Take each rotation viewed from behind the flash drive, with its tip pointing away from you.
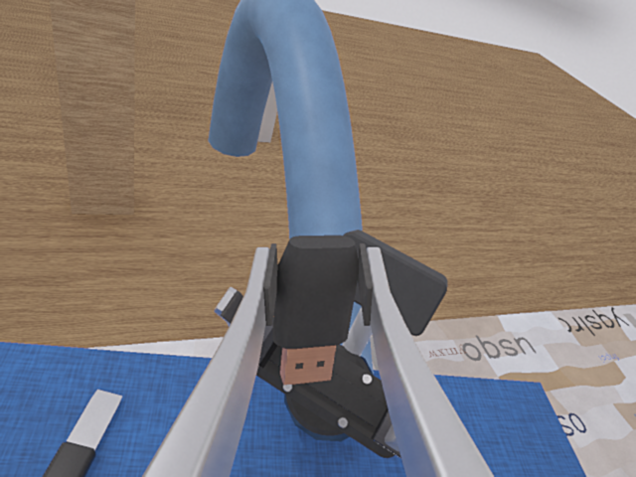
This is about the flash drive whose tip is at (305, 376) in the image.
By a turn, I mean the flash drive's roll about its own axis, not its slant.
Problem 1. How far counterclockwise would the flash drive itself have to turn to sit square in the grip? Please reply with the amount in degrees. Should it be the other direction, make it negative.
-16
